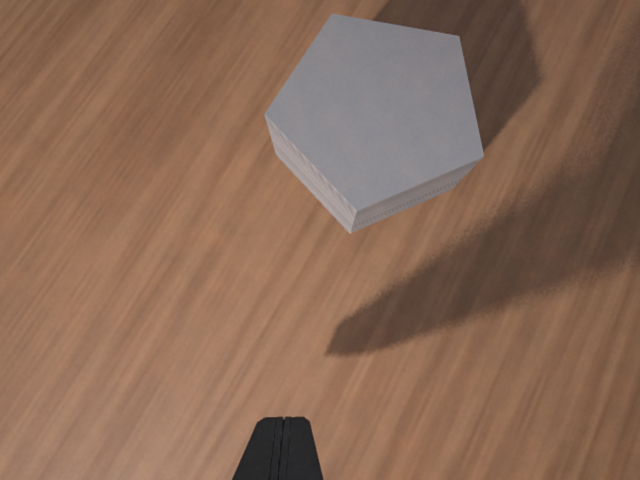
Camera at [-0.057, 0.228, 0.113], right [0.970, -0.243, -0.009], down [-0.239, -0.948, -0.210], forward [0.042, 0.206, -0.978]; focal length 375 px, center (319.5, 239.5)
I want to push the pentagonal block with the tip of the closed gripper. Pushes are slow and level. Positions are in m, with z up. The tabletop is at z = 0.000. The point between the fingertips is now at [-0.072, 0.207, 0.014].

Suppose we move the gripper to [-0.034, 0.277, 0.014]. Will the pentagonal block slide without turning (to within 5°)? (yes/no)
yes

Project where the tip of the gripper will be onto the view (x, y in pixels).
[359, 131]

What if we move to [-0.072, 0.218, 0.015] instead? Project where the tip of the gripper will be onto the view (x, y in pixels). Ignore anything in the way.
[274, 376]
